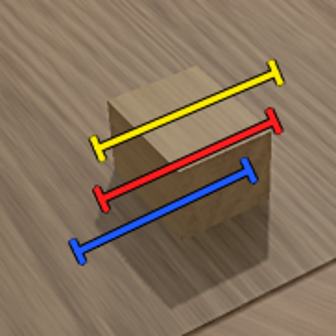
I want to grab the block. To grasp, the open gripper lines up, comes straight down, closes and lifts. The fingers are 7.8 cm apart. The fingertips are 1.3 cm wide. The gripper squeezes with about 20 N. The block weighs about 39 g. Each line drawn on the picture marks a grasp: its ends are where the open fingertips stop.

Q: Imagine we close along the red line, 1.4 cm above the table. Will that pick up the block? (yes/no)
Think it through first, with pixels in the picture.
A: Open fingertips: (101, 199) and (274, 121)
Way in: clear.
The fingers overlap it by 1.9 cm from their tips.
Width at the pads: 3.9 cm
Once gripped, the pads press on it head-on.
Weight: about 39 g
Center of mass: (189, 150), 0.2 cm horizontally from the middle of where it's gripped
The pads can hold that.
Answer: yes
